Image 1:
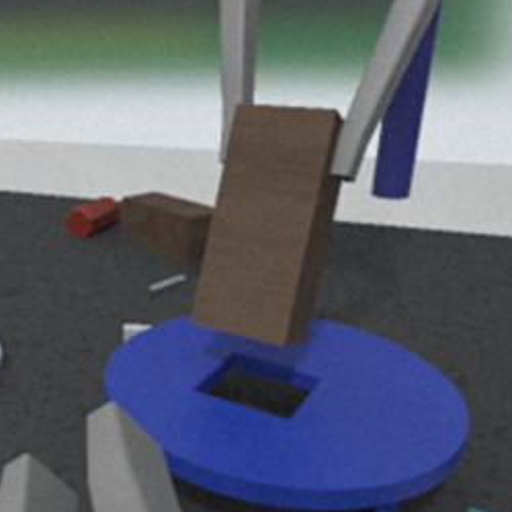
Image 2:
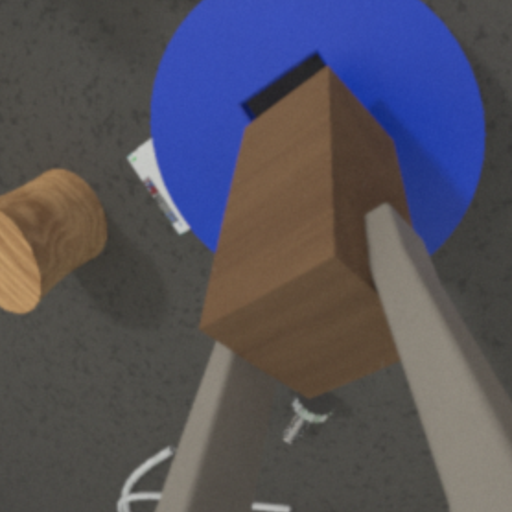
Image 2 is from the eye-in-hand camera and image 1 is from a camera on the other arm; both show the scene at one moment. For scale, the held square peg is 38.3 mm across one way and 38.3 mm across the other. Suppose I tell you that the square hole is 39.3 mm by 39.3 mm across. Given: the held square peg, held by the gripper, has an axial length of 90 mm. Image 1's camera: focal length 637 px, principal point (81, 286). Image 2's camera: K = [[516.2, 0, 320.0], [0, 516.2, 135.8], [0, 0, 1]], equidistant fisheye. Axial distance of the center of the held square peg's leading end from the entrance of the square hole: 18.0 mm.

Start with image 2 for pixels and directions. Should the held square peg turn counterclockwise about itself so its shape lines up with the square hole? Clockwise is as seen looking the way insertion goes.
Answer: no
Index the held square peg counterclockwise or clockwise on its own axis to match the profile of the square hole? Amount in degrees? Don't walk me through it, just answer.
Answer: 3° clockwise
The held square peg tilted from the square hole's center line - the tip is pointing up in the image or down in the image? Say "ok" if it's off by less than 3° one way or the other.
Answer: up
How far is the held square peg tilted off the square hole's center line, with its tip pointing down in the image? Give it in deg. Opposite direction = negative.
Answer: -17
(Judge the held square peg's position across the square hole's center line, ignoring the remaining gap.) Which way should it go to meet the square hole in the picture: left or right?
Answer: Left
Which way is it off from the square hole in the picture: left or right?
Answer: Right
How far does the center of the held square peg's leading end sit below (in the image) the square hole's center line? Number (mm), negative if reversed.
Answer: 0.7
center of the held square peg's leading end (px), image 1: (249, 332)
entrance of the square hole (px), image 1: (258, 382)
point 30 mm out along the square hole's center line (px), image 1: (264, 315)
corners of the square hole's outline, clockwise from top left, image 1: (193, 388), (233, 352), (321, 375), (288, 418)
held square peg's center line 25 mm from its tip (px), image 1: (262, 274)
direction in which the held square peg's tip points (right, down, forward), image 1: [-0.19, 0.98, 0.08]
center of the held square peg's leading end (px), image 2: (319, 134)
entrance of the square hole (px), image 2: (304, 120)
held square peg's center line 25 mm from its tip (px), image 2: (319, 174)
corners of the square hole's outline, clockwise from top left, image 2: (239, 105), (316, 51), (372, 136), (293, 184)
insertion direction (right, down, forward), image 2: [0.20, -0.24, 0.95]
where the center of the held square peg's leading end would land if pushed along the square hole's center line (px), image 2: (329, 123)
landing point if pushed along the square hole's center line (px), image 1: (246, 370)
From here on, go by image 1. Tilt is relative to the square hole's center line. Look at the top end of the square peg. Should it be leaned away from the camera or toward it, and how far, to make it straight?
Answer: Toward the camera, 19 degrees
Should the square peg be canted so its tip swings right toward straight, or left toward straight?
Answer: Right
